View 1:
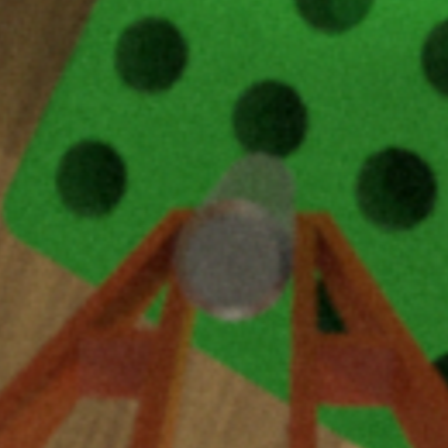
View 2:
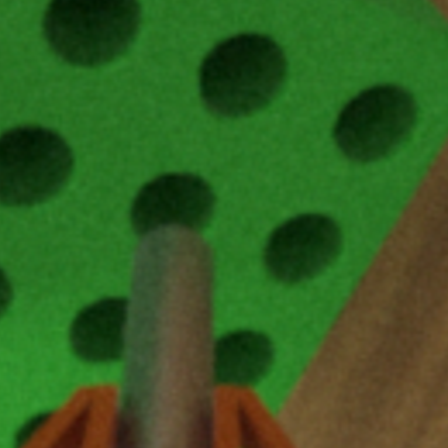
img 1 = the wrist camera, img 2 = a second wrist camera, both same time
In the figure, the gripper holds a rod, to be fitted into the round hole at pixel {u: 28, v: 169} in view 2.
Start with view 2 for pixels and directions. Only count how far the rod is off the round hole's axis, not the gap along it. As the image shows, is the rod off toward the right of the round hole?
Yes
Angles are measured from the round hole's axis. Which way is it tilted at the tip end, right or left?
right
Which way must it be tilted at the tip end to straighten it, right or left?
left
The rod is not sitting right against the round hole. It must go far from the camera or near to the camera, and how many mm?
Near to the camera, by 4.3 mm.
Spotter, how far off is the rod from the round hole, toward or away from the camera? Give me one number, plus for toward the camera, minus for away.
-4.3 mm
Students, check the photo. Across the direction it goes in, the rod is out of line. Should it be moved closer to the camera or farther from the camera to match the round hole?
Closer
